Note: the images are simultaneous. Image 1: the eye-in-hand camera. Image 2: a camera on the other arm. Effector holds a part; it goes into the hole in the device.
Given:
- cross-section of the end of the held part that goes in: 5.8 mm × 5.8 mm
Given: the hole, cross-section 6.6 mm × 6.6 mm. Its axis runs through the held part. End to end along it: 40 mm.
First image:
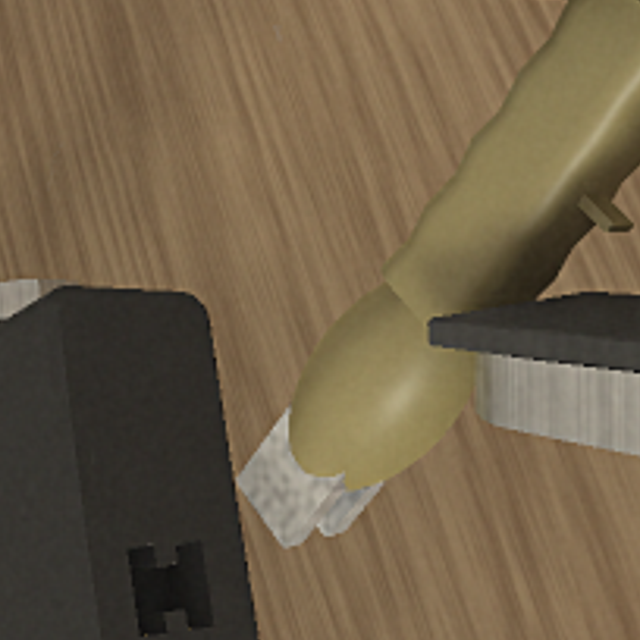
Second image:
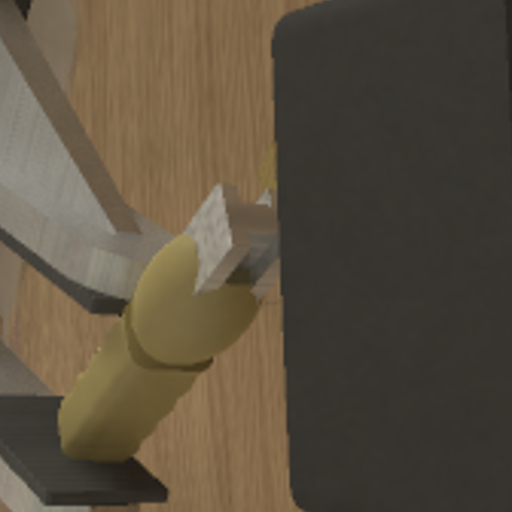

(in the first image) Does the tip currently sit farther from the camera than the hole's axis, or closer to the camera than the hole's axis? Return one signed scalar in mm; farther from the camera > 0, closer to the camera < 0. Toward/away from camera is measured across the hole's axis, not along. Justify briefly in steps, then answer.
The first image: tip at (288, 508), hole at (171, 587)
The second image: tip at (259, 217), hole at (360, 150)
Let g be the gap along the axis, d the offset away from the first image's camera, and s the offset downward in the first image
s ≈ -3.6 mm
In the first image it looks 8.5 mm out along the axis: 0.56 g + 0.83 d + 0.03 s = 8.5
In the second image it looks 8.2 mm out along the axis: 0.63 g - 0.75 d - 0.18 s = 8.2
Solving: g = 13.5 mm, d = 1.3 mm
Final answer: 1.3

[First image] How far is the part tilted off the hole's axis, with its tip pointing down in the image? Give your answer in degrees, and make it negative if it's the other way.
30

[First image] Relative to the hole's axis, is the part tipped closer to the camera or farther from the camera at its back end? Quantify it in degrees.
farther, 6°

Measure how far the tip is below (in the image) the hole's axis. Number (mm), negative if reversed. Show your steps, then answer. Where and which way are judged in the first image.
Tip at (288, 508), hole at (171, 587)
Gap along the axis ≈ 13.5 mm
Pushed straight in, it lands at (174, 537)
Its miss has a component of 48.4 px up in the image
Scale that way ≈ 13.54 px/mm
Offset = 48.4 / 13.54 = 3.6 mm
Final answer: -3.6

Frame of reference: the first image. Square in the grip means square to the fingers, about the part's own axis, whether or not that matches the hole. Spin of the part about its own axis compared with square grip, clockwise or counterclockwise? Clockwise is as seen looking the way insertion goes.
clockwise

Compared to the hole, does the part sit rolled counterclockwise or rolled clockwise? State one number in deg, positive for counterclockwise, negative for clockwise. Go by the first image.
8

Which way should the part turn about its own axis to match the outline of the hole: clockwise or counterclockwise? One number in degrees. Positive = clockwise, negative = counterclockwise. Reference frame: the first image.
8

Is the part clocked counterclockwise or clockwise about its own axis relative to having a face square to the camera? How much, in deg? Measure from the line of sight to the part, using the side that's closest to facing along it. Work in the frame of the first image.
clockwise, 26°
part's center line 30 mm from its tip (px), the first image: (560, 148)
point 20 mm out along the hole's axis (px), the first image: (353, 551)
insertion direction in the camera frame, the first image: [-0.62, 0.33, 0.72]
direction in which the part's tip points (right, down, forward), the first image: [-0.49, 0.75, 0.44]
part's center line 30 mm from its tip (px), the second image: (125, 392)
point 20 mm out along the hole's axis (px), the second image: (201, 175)
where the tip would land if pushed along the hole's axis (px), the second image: (373, 206)
